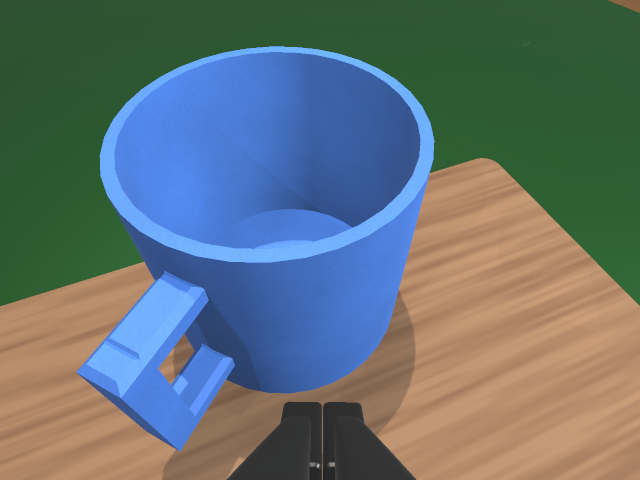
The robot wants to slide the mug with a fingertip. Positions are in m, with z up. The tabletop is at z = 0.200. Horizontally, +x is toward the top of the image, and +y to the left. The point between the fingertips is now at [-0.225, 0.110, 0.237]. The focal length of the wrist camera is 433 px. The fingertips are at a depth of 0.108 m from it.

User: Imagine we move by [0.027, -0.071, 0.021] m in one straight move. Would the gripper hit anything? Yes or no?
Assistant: No

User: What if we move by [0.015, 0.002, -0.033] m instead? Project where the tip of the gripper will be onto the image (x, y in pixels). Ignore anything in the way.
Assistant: [315, 413]

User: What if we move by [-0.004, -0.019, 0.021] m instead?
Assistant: [415, 430]
